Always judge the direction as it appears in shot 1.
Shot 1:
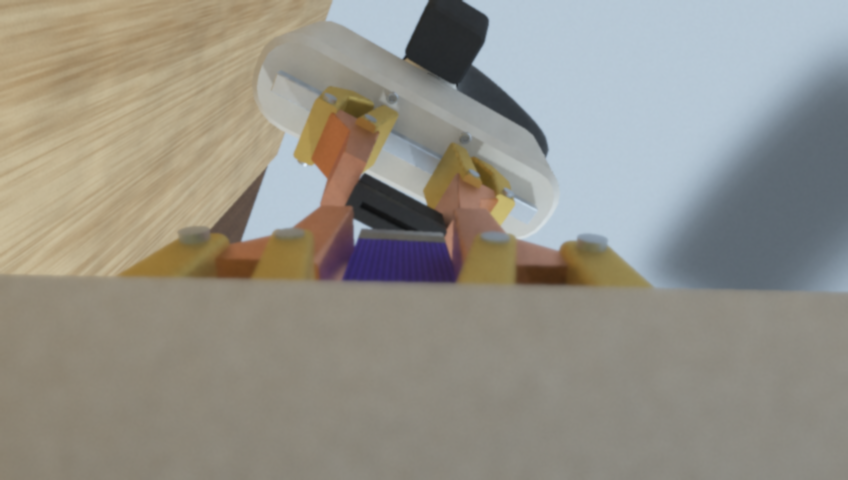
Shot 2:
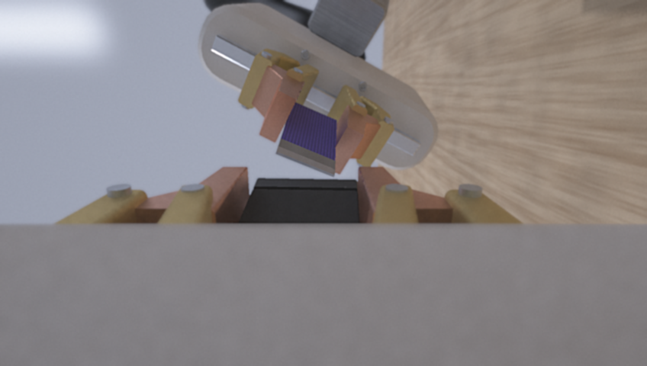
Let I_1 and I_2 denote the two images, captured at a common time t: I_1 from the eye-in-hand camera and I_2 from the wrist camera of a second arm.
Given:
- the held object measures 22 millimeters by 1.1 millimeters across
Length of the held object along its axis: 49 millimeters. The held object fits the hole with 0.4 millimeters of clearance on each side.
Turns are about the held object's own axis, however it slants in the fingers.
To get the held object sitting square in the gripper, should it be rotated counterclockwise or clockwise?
Counterclockwise
